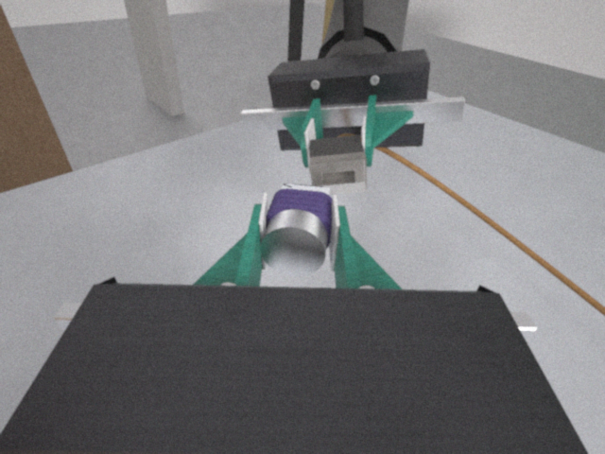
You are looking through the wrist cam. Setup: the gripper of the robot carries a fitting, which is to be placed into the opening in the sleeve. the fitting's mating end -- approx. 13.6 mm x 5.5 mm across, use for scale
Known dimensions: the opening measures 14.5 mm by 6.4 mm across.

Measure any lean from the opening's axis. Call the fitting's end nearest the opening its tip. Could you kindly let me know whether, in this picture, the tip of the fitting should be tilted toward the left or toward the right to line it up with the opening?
The tip should be tilted toward the left.
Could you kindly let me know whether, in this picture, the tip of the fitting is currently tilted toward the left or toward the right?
The tip is tilted toward the right.
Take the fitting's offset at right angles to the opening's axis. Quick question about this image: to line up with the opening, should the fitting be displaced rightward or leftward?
It should be displaced rightward.
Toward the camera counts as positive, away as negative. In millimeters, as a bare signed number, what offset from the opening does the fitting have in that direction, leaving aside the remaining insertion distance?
-5
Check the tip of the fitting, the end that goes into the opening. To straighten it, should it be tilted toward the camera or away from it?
Toward the camera
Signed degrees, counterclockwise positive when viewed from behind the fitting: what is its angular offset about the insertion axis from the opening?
-9
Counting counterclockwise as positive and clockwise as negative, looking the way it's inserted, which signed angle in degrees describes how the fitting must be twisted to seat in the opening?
9°
